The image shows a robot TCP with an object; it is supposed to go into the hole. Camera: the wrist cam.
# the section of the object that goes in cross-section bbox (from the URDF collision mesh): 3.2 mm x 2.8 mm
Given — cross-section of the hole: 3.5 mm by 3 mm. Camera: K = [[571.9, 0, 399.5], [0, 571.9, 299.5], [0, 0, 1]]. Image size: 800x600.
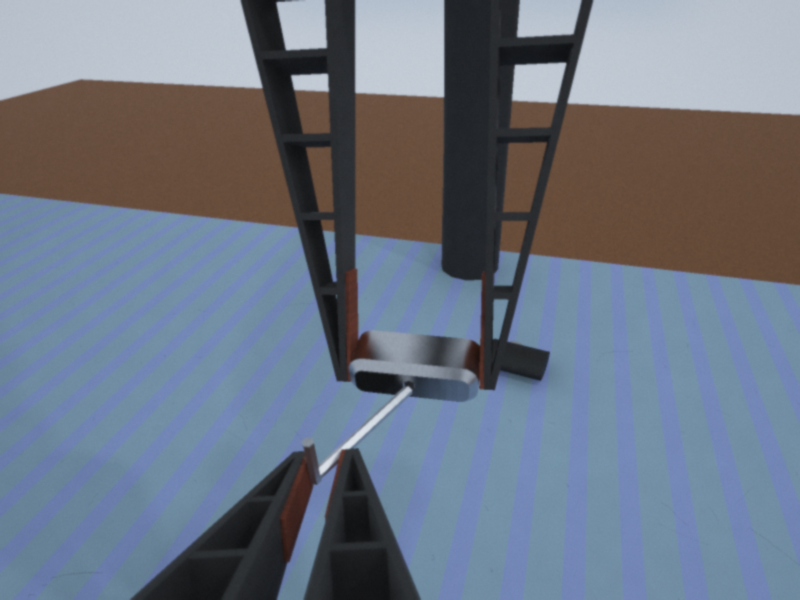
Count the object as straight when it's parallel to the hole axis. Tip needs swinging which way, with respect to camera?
Away from the camera.
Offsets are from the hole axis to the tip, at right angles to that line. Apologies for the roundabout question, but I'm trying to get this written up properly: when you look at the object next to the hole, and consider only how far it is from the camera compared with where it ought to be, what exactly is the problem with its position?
It's too far from the camera
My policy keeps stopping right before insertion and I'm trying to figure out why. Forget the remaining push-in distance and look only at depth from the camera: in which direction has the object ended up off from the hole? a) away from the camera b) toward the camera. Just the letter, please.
a
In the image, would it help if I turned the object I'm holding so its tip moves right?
No
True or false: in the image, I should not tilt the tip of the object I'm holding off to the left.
False
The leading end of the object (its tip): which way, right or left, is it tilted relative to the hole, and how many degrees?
Right, 28.1°
